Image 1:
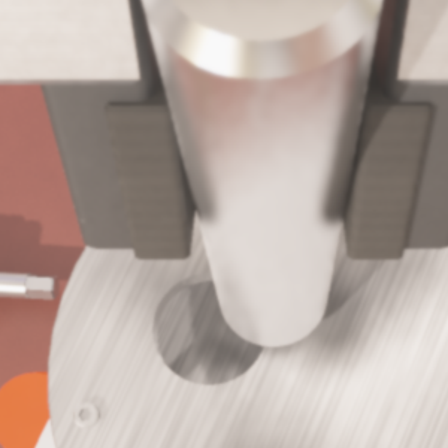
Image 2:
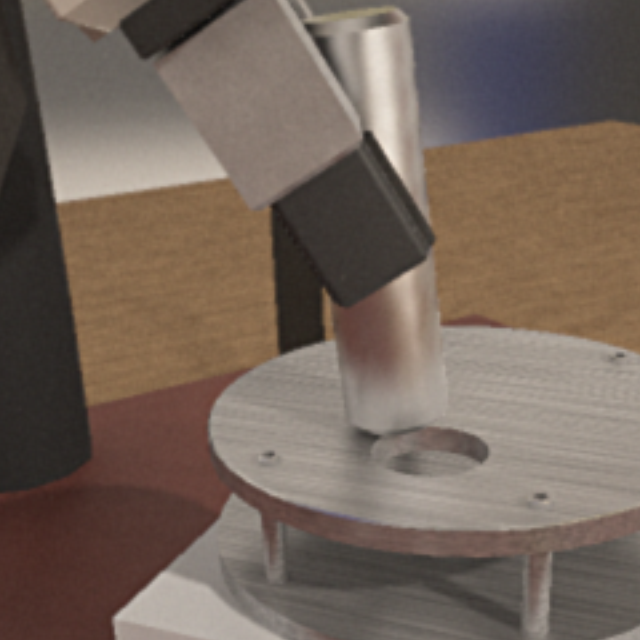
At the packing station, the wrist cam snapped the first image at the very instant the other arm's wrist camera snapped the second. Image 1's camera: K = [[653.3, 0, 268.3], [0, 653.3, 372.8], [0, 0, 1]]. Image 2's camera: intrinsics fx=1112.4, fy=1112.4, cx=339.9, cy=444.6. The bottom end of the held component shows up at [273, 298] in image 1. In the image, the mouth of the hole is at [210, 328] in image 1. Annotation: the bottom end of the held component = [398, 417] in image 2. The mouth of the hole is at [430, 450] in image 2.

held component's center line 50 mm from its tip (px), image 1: [268, 155]
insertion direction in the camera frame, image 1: [0.00, 0.16, 0.99]
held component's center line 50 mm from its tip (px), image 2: [368, 178]
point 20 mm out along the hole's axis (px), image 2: [430, 355]
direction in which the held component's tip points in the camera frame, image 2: [0.13, 0.89, 0.43]
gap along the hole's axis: 1.9 mm
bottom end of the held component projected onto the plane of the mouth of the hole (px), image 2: [398, 425]
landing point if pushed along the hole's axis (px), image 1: [273, 301]
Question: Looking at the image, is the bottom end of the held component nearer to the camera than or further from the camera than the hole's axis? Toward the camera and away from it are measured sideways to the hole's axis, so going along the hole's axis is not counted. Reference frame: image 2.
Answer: further
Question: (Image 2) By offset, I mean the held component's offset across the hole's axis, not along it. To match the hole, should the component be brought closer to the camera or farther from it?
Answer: Closer
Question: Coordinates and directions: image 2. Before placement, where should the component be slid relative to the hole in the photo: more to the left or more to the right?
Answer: It should be slid more to the right.
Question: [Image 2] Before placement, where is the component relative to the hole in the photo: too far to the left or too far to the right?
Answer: It's too far to the left.
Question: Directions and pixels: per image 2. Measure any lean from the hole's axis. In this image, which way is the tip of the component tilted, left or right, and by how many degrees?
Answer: Right, 5.7 degrees
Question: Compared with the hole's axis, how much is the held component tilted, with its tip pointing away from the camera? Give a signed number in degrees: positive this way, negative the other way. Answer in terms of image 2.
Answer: 1.4
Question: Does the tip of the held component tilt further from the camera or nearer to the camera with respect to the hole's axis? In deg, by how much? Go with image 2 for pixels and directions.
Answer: further, 1.4 degrees
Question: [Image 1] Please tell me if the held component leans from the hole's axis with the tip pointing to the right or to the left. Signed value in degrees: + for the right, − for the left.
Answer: 1.0
